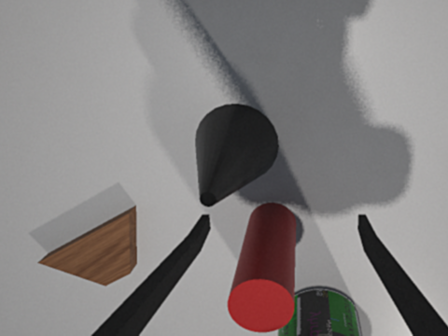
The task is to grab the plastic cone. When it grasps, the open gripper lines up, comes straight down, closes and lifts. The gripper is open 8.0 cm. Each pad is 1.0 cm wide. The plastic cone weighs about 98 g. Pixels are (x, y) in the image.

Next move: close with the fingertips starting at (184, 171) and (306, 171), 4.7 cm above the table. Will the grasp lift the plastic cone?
Yes
